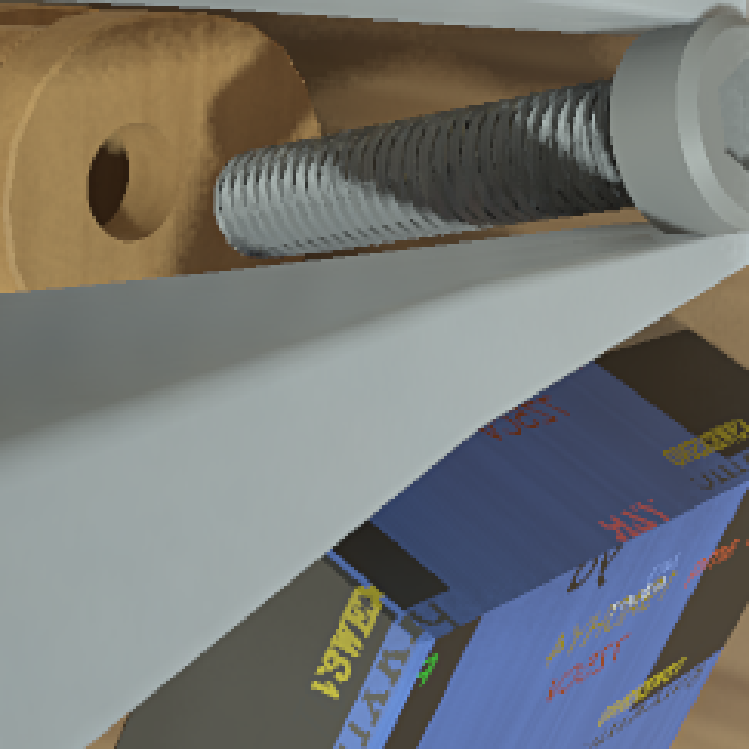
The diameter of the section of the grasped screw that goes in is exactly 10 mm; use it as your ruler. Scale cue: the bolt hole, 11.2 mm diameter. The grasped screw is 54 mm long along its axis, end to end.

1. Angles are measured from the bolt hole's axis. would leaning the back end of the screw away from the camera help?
yes
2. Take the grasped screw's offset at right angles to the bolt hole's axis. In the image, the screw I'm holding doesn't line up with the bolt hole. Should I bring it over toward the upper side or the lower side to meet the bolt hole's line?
upper
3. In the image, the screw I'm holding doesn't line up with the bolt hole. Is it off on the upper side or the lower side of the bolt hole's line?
lower
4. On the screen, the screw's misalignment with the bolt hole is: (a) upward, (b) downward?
(b) downward
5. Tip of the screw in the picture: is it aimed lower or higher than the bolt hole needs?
lower
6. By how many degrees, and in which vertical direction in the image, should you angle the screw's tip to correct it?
11° up
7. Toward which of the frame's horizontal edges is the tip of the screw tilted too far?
Toward the bottom edge
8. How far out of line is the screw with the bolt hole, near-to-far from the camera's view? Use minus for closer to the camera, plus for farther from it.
-1 mm
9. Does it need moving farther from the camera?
Yes.
